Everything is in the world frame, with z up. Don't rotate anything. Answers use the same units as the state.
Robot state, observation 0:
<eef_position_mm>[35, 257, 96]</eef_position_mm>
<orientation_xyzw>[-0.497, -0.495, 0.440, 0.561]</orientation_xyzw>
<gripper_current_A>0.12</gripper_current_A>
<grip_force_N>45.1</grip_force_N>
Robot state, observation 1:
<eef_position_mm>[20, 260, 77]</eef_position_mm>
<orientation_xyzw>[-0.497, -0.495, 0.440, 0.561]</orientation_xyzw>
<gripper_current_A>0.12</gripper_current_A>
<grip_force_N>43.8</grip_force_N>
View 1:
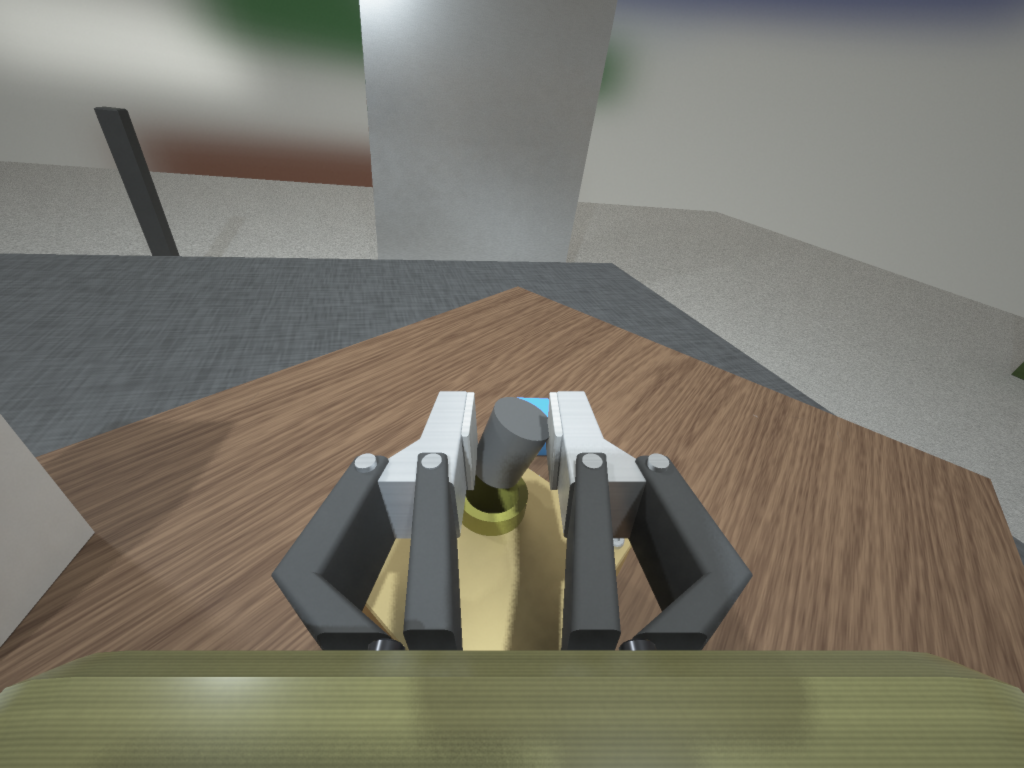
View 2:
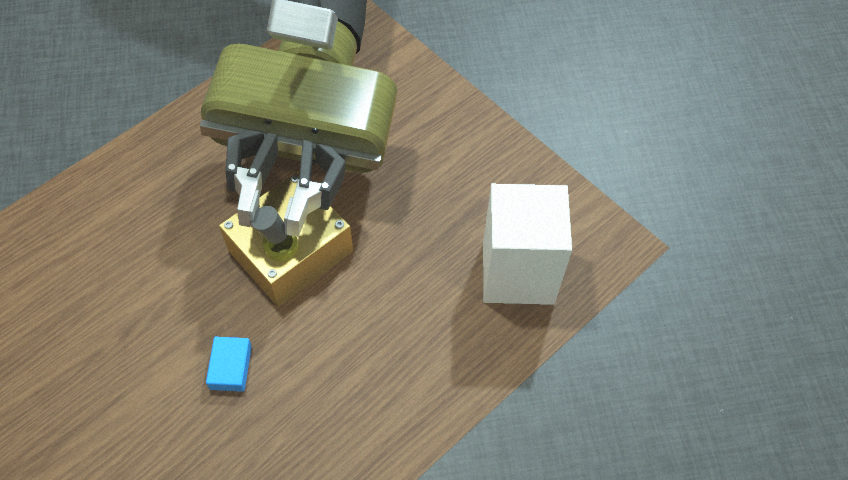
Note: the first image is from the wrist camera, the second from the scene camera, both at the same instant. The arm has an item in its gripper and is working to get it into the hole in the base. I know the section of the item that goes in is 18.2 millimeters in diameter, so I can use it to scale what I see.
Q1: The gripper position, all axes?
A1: [20, 260, 77]
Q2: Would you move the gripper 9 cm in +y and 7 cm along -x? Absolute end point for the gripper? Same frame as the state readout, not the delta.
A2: [-50, 350, 77]
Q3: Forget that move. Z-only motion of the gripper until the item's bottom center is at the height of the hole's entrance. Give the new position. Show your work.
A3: Now at [20, 260, 77]
Move by [0, 0, -11]
x: 20 + 0 = 20
y: 260 + 0 = 260
z: 77 - 11 = 66
=> [20, 260, 66]
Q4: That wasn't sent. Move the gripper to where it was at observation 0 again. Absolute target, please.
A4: [35, 257, 96]
